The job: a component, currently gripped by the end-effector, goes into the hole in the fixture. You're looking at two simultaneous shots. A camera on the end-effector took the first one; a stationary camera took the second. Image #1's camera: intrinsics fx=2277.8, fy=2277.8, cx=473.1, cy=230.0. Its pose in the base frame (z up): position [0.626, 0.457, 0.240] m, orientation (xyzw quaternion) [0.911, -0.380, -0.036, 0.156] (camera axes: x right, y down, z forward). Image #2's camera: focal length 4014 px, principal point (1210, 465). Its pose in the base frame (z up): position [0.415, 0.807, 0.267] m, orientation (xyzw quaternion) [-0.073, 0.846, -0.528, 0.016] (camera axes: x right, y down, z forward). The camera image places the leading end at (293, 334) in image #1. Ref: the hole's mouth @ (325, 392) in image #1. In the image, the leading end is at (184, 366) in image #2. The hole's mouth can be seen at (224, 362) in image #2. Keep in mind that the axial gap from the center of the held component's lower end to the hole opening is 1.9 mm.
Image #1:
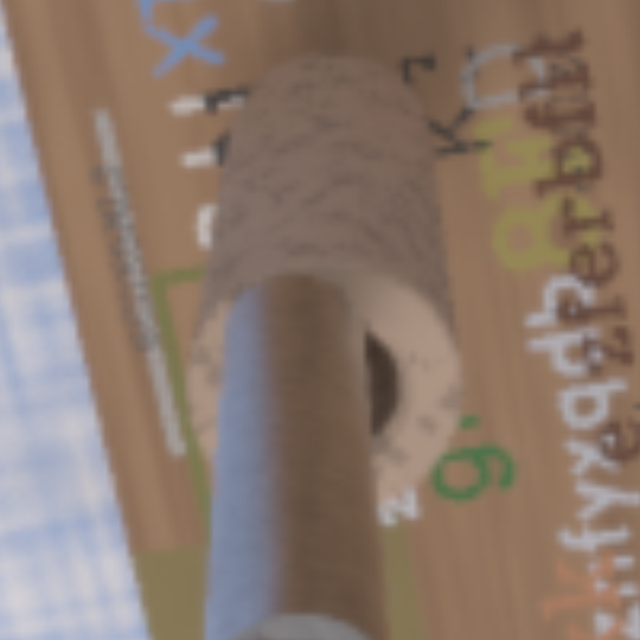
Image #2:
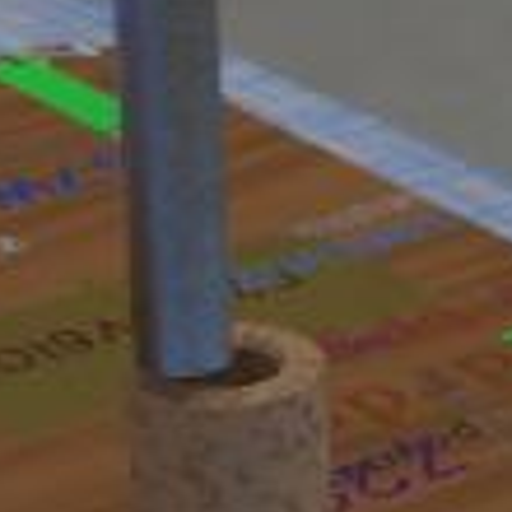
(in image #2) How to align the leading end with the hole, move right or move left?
right
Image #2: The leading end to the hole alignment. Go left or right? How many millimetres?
right, 4.4 mm
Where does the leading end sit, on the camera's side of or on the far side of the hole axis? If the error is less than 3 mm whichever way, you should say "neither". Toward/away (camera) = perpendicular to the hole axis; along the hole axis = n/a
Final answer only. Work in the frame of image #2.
camera's side
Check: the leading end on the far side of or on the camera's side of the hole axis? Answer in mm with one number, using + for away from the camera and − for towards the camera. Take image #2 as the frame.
-4.4
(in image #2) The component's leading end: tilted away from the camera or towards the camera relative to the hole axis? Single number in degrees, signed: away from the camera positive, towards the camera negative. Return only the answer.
-2.0
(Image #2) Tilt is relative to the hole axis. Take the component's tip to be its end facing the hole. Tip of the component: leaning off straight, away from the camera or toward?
Toward
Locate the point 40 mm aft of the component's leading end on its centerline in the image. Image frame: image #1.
(296, 578)
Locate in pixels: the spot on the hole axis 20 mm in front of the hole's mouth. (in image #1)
(322, 497)
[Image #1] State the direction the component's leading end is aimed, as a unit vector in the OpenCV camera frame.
[-0.08, -0.34, 0.94]
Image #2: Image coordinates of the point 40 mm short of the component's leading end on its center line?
(166, 26)
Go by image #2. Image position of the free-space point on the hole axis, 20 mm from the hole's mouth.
(213, 200)
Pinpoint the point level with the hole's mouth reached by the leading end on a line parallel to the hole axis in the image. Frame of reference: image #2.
(185, 381)
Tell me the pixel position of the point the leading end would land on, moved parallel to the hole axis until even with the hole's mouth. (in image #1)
(294, 326)
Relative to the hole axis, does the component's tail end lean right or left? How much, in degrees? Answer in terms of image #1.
right, 1.6°
